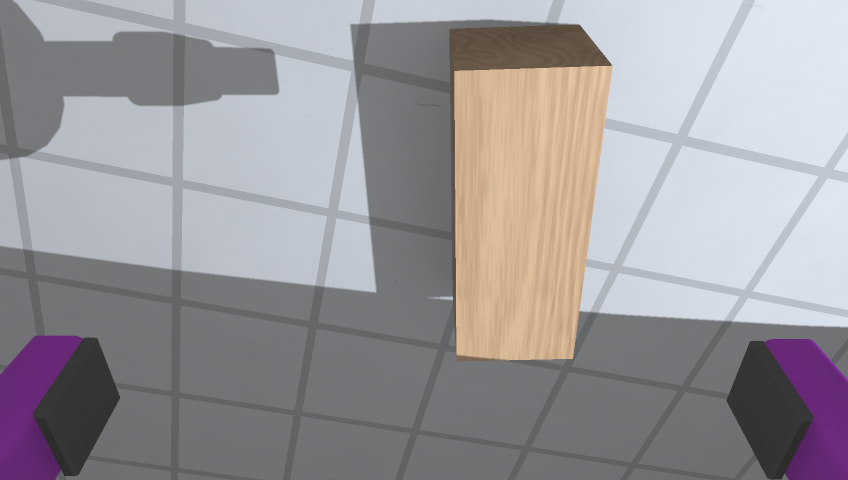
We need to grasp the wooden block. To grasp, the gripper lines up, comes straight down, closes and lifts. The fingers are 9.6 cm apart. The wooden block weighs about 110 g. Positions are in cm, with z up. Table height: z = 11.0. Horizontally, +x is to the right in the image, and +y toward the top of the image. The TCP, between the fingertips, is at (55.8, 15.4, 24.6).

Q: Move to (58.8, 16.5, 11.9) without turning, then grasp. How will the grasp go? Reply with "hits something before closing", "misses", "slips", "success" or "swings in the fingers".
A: success

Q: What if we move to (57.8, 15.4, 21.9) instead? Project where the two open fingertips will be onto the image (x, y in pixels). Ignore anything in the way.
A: (274, 263) and (778, 265)
